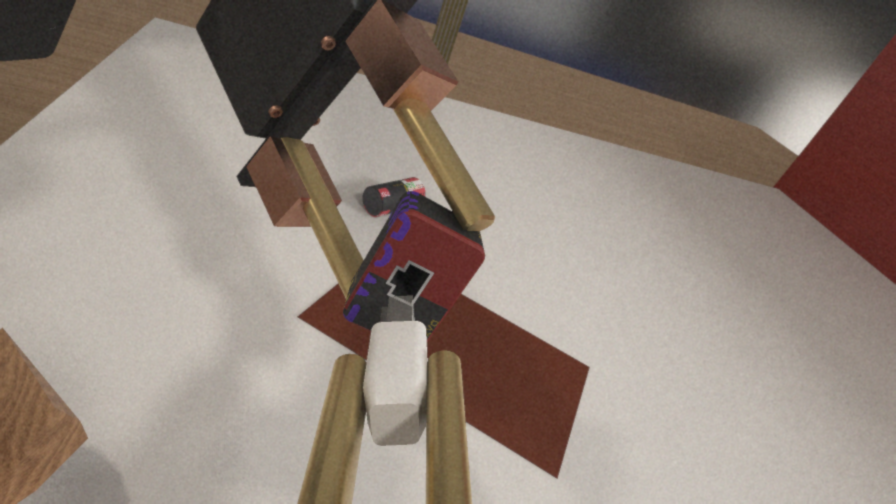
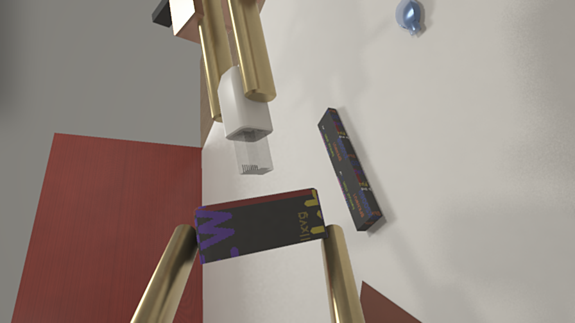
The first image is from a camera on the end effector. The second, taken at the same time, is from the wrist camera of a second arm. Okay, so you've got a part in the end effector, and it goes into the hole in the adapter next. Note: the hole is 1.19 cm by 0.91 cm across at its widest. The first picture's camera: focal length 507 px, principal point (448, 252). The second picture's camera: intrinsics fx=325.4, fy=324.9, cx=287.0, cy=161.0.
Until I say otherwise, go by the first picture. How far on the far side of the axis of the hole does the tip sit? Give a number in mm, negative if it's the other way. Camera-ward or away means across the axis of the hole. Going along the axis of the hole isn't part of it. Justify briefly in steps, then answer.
The first picture: tip at (402, 312), hole at (410, 283)
The second picture: tip at (256, 172), hole at (252, 202)
Let g be the gap along the axis, d the offset away from the first picture's camera, and s the offset to the right in the first picture
s ≈ -1.8 mm
In the first picture it looks 8.3 mm out along the axis: 0.51 g + 0.86 d + 0.01 s = 8.3
In the second picture it looks 11.0 mm out along the axis: 0.99 g - 0.08 d - 0.11 s = 11.0
Solving: g = 11.2 mm, d = 3.1 mm
Answer: 3.1

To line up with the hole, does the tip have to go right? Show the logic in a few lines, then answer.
Tip at (402, 312), hole at (410, 283)
Gap along the axis ≈ 11.1 mm
Pushed straight in, it lands at (403, 292)
Its miss has a component of 5.8 px left
Scale that way ≈ 3.33 px/mm
Offset = 5.8 / 3.33 = 1.7 mm
Answer: yes

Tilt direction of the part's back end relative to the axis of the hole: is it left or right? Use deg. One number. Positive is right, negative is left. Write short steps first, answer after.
Tip at (402, 312)
30 mm back along its center line: (397, 386)
If it were straight, that would be at (396, 385)
The difference has a component of 1.5 px right
At about 4.36 px/mm, that's 1.5 / 4.36 = 0.3 mm
Its back end leans asin(0.3 / 30) = 1° that way, so its tip points left
Answer: 1

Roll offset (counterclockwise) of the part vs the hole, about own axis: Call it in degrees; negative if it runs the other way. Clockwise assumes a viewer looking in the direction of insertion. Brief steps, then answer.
Across its tip, its midline runs from (386, 313) to (417, 312)
Matched to the hole, that would run from (388, 306) to (415, 319)
So it's rolled about 32° counterclockwise
Answer: 32

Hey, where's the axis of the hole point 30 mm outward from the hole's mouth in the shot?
(406, 345)

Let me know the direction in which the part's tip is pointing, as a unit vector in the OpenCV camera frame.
[-0.04, -0.46, 0.89]

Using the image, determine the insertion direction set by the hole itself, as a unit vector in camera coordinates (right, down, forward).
[-0.03, -0.45, 0.89]

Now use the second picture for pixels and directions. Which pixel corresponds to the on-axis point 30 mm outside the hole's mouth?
(239, 127)

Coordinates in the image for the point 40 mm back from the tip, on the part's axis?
(239, 78)

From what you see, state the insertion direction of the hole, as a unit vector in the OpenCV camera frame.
[0.20, 0.95, -0.24]

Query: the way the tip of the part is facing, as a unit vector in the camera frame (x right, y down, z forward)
[0.20, 0.95, -0.25]

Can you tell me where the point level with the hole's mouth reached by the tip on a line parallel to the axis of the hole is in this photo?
(262, 201)
